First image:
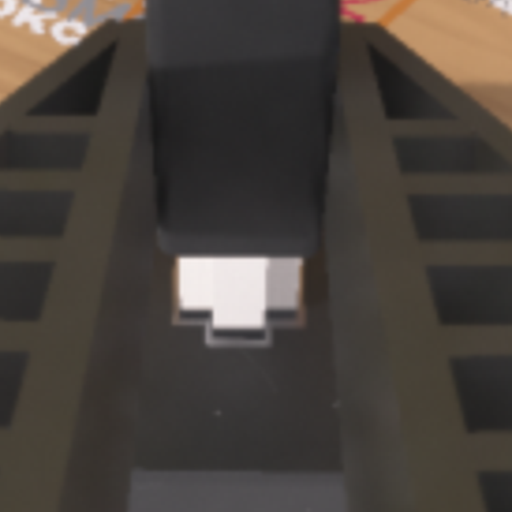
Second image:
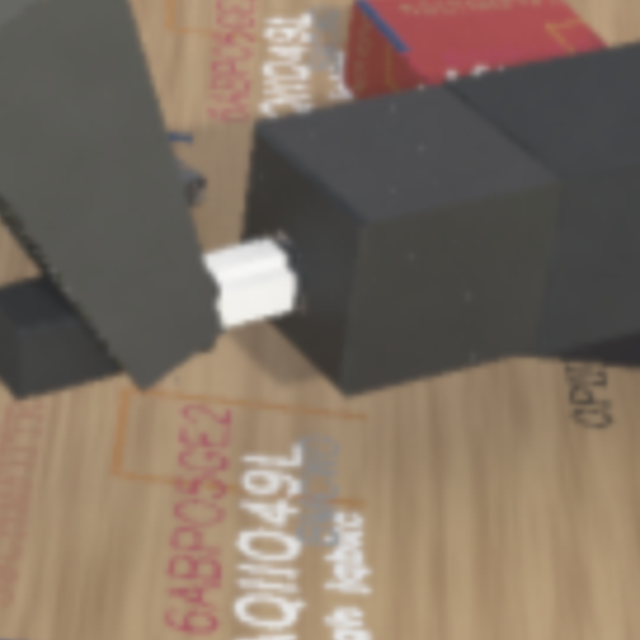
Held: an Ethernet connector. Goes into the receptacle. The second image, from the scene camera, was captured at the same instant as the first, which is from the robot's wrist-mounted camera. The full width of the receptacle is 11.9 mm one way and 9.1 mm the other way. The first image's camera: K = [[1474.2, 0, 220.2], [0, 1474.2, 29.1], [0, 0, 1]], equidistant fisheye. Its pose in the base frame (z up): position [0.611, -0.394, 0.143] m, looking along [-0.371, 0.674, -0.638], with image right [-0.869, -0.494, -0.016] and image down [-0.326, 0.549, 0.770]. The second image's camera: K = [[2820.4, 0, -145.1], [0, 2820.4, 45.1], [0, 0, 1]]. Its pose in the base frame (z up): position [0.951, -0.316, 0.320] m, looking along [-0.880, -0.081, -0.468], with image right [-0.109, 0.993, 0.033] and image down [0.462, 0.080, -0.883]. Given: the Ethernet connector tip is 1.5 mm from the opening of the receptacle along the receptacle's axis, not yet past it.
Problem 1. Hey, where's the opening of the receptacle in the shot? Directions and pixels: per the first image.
x=238, y=290
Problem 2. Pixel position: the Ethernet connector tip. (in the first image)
x=238, y=282
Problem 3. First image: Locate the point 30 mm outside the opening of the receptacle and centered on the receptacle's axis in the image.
x=240, y=118
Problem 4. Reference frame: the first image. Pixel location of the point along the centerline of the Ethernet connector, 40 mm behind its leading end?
x=243, y=16
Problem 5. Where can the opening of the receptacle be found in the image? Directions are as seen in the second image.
x=284, y=272
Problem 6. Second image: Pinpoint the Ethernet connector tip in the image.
x=276, y=274
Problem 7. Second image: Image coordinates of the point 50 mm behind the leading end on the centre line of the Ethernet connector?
x=7, y=343
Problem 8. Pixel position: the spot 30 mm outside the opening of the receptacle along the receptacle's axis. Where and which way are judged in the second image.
x=126, y=307
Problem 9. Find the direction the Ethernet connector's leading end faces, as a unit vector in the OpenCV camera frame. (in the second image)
[0.92, -0.20, 0.35]
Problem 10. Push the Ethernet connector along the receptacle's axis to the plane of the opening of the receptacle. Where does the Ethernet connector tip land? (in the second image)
x=284, y=272
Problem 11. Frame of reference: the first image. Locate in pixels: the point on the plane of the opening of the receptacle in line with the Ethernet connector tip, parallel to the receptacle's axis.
x=238, y=289
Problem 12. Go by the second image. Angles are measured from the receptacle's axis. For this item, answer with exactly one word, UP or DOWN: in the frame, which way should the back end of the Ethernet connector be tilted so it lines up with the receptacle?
UP
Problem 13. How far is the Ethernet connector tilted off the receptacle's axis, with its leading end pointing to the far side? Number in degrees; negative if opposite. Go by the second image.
-1
